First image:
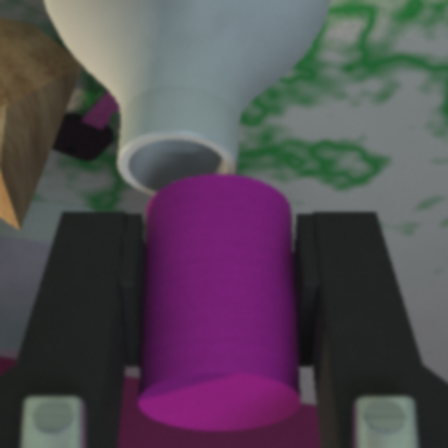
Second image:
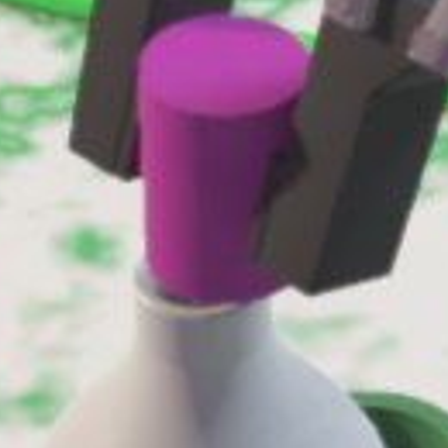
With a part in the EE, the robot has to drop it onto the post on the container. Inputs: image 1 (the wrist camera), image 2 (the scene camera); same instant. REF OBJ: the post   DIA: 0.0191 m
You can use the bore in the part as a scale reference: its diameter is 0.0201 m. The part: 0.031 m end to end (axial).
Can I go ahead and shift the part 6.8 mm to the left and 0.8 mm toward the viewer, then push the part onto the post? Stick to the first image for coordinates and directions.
Yes. It's already straight, so go ahead.
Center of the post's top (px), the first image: (177, 168)
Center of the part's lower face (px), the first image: (218, 213)
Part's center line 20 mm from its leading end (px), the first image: (219, 330)
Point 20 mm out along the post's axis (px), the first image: (171, 279)
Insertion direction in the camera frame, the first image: [0.02, -0.87, 0.50]
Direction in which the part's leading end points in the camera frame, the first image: [0.00, -0.87, 0.50]
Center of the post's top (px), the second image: (201, 272)
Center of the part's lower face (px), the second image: (228, 252)
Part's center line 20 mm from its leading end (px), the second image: (226, 133)
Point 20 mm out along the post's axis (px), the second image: (196, 154)
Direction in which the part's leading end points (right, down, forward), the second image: [-0.01, 0.87, 0.49]
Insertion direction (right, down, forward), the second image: [0.01, 0.88, 0.47]
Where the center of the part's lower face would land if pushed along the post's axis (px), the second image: (229, 297)
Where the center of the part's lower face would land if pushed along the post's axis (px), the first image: (219, 173)
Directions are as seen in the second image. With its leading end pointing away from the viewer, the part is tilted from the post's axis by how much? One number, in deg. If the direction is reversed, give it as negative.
+1
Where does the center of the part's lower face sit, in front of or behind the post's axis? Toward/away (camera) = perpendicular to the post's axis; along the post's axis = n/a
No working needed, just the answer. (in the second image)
In front
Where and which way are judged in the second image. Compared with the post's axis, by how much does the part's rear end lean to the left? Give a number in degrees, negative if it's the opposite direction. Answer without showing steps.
-1
